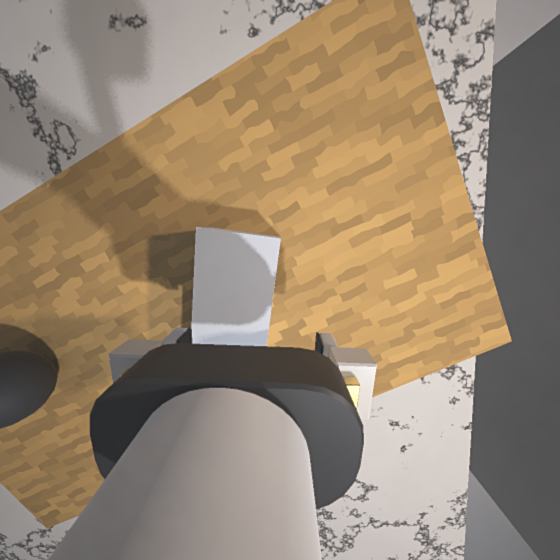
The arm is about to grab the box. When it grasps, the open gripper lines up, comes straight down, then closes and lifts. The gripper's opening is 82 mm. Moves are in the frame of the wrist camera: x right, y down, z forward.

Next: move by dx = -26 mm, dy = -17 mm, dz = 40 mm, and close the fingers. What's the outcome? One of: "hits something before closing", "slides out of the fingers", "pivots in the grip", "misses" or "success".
success

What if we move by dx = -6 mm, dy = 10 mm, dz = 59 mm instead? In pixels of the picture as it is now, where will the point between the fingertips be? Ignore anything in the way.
[254, 335]

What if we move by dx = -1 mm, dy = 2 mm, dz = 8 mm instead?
[253, 342]

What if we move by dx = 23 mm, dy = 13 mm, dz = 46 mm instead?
[286, 342]

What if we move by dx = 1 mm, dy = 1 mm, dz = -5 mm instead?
[254, 348]
